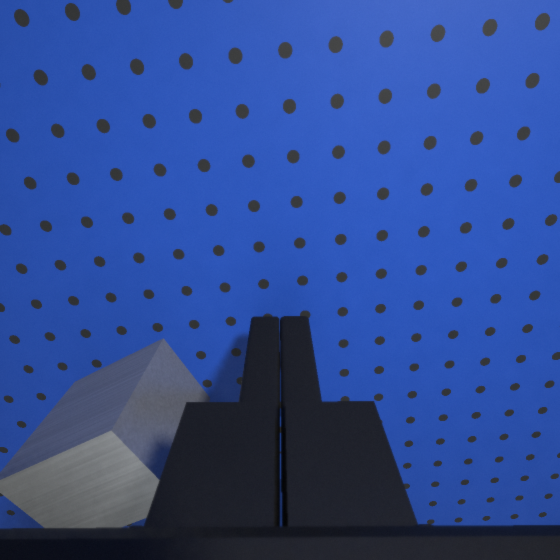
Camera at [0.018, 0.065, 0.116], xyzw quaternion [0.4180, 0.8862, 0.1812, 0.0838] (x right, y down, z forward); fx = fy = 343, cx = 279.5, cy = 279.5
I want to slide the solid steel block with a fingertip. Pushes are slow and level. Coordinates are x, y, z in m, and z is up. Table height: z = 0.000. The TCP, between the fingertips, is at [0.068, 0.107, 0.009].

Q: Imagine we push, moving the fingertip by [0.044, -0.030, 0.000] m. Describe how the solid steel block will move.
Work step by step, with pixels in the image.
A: The push goes from [279, 329] to [143, 363].
In the image, it goes mostly left.
The center of mass is at [120, 433]. Projected to the push's height, it's at [135, 404].
The push's line passes above the center of mass.
Pushing left, above the center of mass, turns it counterclockwise.
Answer: It slides, and turns counterclockwise by about 30° (seen from above).

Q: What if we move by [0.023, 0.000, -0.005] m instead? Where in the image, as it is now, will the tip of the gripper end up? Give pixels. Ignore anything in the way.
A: [243, 360]

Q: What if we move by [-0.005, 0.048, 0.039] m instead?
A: [420, 479]

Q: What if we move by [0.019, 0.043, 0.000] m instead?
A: [331, 417]

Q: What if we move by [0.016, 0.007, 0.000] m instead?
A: [266, 366]

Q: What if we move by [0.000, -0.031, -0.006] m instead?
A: [212, 273]
